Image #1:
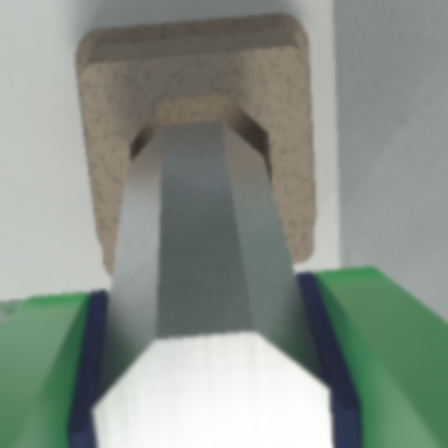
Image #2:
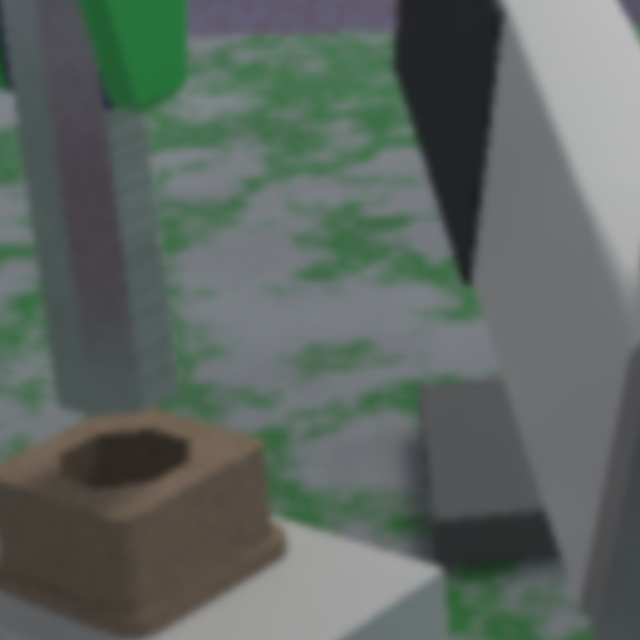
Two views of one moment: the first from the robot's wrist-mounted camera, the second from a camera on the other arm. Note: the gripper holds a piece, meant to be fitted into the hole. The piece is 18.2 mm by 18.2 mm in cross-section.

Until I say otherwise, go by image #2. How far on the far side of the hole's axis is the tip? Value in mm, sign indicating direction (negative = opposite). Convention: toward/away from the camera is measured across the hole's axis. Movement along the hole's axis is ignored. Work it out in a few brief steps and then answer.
Image #2: tip at (118, 390), hole at (124, 457)
Image #1: tip at (197, 190), hole at (201, 167)
Let g be the gap along the axis, d the offset away from image #2's camera, and s the offset to the right in image #2
s ≈ 0.6 mm
In image #2 it looks 10.2 mm out along the axis: 0.91 g + 0.42 d = 10.2
In image #1 it looks -0.8 mm across the axis (right is positive): 0.75 d - 0.66 s = -0.8
Solving: g = 11.5 mm, d = -0.5 mm
So: -0.5
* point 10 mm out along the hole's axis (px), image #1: (203, 186)
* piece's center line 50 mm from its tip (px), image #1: (207, 332)
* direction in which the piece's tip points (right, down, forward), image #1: [-0.03, -0.43, 0.90]
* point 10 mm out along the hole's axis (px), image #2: (116, 398)
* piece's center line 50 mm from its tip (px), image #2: (76, 70)
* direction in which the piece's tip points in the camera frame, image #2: [0.13, 0.97, 0.22]
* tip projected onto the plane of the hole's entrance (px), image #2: (127, 458)
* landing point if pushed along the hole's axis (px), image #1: (195, 168)
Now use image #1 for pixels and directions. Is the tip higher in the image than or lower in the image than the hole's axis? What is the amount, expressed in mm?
lower, 0.1 mm
